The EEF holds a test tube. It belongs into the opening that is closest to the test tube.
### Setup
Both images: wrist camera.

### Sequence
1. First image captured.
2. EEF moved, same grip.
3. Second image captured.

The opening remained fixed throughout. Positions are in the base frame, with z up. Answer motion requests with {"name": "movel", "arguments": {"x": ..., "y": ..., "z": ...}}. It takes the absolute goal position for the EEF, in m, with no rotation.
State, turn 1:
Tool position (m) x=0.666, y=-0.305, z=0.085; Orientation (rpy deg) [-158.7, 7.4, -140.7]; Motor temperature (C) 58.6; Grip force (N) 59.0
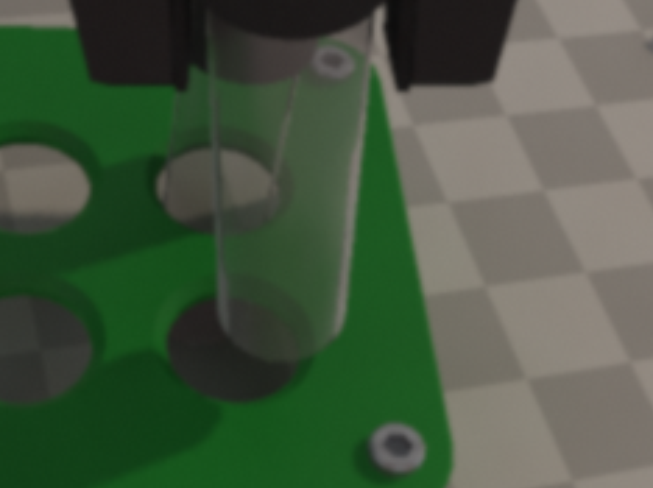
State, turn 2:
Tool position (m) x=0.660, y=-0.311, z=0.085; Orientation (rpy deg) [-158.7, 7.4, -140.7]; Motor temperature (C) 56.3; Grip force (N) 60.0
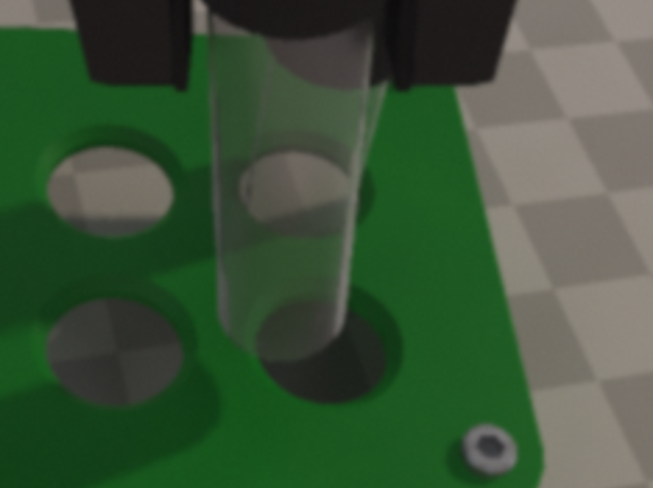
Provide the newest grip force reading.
60.0 N
